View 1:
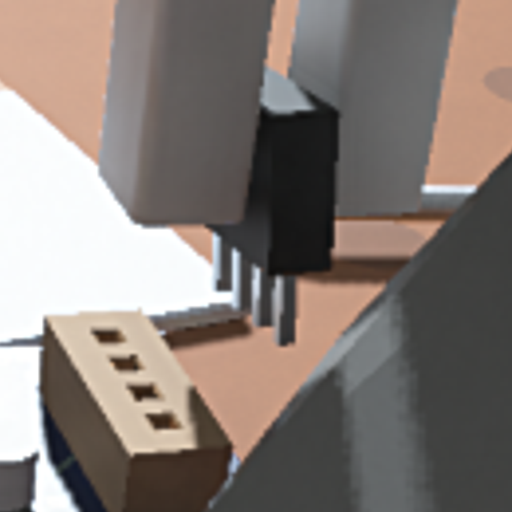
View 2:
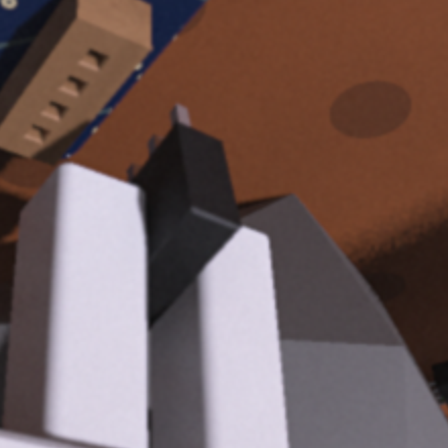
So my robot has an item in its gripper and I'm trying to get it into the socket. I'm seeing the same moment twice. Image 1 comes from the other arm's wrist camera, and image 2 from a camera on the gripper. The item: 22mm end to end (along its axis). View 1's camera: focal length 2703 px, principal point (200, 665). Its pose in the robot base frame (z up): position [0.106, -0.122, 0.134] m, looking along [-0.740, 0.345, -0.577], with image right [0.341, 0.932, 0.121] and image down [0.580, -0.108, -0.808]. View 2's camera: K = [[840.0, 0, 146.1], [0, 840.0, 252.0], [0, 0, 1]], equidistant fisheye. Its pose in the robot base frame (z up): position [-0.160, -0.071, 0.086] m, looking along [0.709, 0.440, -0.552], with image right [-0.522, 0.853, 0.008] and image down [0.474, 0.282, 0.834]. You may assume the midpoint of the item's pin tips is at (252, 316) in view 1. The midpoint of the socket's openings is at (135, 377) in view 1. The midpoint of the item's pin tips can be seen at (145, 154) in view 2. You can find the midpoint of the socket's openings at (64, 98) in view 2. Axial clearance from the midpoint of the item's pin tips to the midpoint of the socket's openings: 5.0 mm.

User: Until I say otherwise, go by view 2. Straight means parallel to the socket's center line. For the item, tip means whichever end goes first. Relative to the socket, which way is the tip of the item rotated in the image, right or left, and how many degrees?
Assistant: Left, 3 degrees
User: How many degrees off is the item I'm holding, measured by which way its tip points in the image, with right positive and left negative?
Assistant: -3°
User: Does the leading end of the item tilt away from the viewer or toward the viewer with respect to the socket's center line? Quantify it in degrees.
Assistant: 11° away
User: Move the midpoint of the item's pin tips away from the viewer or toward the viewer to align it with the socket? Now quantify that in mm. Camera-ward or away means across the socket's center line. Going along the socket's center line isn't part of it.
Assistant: 4.3 mm toward
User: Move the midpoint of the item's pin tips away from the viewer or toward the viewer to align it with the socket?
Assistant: Toward
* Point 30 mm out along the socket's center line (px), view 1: (174, 66)
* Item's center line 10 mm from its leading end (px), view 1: (255, 209)
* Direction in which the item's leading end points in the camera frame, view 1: [-0.02, 0.90, 0.44]
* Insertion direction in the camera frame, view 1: [-0.12, 0.81, 0.58]
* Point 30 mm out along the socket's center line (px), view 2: (50, 312)
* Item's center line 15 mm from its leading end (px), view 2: (155, 240)
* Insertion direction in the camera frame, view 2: [-0.01, -0.83, 0.55]
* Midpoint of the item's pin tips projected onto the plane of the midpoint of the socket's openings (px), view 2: (144, 124)
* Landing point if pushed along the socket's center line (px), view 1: (245, 364)
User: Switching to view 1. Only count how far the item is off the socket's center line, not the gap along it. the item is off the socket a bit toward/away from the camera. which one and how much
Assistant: away, 5.3 mm
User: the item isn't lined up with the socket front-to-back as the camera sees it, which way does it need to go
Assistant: forward, toward the camera
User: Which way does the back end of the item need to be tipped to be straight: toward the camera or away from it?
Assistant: The back end needs to be tipped toward the camera.
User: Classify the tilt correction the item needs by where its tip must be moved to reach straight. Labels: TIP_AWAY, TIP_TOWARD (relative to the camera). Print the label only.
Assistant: TIP_AWAY
